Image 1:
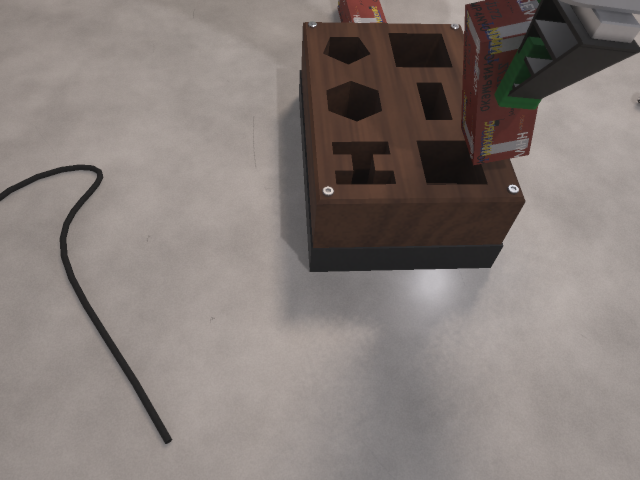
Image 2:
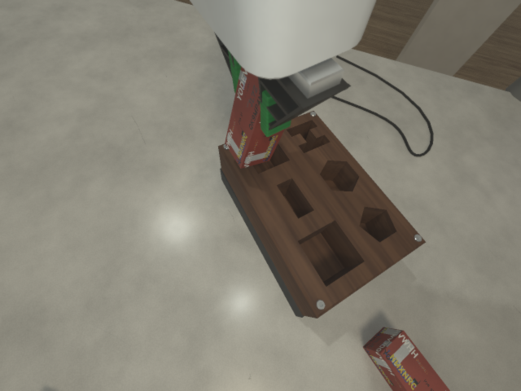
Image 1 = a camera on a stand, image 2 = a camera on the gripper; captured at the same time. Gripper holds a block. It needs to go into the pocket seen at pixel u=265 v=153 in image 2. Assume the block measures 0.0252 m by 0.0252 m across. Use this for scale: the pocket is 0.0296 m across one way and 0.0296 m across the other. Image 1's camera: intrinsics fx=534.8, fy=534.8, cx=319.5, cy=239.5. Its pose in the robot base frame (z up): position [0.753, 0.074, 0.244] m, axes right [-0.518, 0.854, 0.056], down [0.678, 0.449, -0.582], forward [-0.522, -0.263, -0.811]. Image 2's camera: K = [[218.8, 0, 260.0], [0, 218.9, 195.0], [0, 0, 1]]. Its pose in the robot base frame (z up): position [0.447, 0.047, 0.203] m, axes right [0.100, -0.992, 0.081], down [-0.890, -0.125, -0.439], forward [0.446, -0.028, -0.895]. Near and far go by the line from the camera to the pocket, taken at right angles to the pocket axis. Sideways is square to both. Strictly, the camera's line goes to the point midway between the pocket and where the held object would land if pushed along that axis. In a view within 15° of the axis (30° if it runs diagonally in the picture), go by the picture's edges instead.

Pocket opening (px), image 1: [451, 161]
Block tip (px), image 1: [493, 141]
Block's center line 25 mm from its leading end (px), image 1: [498, 100]
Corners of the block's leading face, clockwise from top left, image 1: [460, 127], [513, 117], [528, 155], [473, 165]
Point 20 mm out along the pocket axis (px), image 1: [462, 131]
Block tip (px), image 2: [247, 152]
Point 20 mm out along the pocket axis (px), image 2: [268, 136]
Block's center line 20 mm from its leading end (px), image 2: [254, 131]
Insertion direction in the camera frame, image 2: [-0.08, 0.44, 0.89]
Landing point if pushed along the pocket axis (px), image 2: [246, 162]
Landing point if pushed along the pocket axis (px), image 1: [485, 159]
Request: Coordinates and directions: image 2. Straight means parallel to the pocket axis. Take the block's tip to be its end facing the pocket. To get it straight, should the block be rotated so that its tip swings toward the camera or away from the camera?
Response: Away from the camera
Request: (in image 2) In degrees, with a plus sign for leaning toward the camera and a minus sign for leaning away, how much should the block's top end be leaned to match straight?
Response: +9°
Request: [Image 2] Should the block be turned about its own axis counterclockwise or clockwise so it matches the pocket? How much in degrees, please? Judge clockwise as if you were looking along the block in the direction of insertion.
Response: 1 deg clockwise
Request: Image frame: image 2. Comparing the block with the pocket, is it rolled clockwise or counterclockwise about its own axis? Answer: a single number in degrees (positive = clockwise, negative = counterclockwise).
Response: -1
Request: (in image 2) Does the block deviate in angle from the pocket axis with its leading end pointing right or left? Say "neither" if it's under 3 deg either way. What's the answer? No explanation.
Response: Left
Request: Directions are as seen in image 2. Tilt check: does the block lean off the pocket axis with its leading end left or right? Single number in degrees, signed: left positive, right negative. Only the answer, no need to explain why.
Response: 11
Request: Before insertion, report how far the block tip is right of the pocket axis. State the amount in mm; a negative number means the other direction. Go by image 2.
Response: -14.1
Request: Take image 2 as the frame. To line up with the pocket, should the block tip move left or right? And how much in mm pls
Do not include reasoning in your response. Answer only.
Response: 14.1 mm right
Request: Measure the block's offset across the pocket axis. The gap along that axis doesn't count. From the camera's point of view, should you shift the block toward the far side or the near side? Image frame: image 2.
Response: The far side
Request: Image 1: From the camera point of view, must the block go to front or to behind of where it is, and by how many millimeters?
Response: To front, 9.2 mm
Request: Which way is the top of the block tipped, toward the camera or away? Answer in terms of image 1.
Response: toward
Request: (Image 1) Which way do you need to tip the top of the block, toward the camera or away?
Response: away
